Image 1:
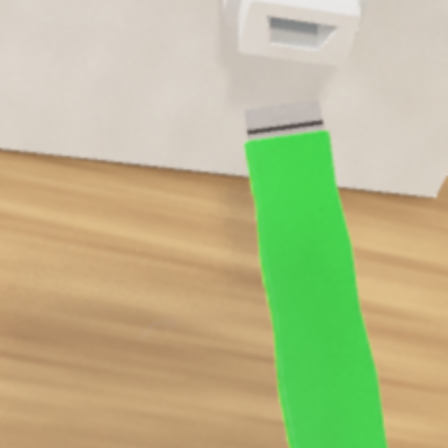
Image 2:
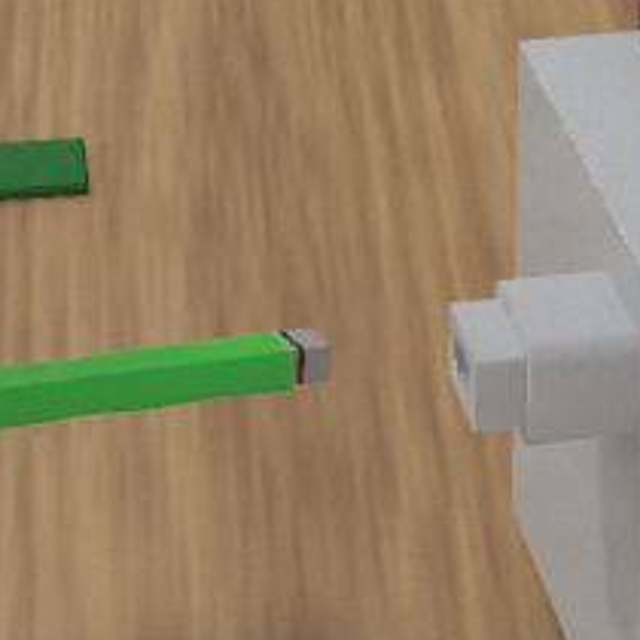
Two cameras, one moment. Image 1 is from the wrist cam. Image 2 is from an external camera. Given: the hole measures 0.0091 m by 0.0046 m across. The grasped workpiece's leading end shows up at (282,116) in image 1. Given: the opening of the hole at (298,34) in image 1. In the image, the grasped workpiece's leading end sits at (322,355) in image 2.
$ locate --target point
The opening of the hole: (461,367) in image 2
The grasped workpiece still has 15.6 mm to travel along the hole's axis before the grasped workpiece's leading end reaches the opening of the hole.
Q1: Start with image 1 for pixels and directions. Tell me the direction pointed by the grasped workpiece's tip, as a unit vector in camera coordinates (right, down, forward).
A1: [-0.17, -0.80, 0.57]
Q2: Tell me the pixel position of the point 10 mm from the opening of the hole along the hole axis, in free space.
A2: (300,93)
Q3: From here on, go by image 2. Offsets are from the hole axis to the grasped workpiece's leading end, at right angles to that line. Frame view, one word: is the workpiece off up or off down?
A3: up
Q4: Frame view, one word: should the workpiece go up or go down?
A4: down
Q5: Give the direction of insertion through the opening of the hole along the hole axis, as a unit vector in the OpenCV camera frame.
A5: [0.98, -0.08, 0.20]
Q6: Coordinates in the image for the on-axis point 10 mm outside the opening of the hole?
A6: (375,377)
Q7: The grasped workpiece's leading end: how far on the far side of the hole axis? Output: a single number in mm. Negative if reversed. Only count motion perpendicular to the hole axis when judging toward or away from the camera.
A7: 1
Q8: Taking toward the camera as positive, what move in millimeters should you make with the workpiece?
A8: 1 mm
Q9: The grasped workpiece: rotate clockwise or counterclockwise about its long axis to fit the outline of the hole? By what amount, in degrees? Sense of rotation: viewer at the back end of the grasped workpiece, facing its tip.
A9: 16 deg clockwise
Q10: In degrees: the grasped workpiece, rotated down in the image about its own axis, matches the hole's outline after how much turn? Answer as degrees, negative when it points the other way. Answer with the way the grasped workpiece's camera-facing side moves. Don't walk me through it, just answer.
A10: 16
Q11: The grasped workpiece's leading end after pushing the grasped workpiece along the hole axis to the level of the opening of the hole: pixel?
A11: (456,341)
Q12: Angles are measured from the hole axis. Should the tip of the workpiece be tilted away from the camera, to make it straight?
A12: No
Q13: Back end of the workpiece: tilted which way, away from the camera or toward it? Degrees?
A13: Toward the camera, 6°
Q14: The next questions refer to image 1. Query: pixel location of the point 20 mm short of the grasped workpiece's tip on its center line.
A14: (306,255)
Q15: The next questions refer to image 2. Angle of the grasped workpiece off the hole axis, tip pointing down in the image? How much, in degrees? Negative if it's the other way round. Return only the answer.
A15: -1
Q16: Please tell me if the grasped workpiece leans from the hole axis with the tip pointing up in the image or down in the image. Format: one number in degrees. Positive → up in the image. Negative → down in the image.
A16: 1
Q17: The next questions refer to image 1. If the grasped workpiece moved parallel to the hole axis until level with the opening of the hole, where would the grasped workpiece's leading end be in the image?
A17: (280,20)
